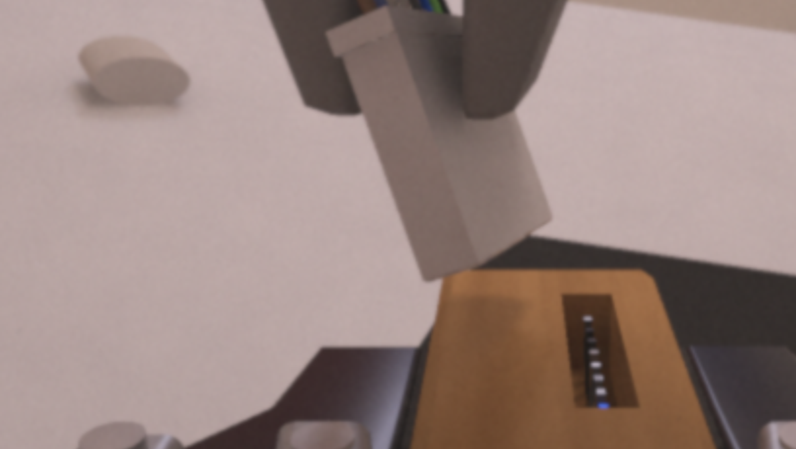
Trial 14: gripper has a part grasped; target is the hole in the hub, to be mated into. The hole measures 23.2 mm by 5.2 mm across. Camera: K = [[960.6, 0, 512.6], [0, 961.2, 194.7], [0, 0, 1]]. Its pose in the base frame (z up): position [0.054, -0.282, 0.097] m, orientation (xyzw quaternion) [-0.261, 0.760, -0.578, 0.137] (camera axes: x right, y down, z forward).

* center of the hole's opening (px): x=595, y=343
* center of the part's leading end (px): x=496, y=248
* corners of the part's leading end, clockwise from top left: x=424, y=284, x=509, y=234, x=554, y=219, x=480, y=266
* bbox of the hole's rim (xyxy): [560, 293, 640, 407]
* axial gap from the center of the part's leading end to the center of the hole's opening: 8.9 mm
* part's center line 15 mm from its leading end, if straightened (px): x=495, y=82
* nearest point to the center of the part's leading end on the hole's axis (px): x=598, y=252
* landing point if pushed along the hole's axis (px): x=497, y=338
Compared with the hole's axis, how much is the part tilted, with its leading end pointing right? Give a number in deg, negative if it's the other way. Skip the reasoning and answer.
+20.2
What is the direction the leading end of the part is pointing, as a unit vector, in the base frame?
[-0.49, -0.03, -0.87]
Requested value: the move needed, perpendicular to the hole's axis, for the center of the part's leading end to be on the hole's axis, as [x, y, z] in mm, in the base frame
[-8.0, -4.2, 0.8]
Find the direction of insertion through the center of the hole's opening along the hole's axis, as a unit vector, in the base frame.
[-0.08, -0.05, -1.00]
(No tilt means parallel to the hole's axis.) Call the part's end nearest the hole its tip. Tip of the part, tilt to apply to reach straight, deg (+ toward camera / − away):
-14.7°
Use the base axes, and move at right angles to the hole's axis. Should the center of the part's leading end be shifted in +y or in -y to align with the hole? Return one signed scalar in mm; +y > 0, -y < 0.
-4.2
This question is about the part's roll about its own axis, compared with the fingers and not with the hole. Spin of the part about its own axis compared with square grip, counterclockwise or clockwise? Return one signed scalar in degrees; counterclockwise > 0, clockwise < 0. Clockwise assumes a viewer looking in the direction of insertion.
-9.5
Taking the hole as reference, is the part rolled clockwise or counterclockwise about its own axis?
clockwise
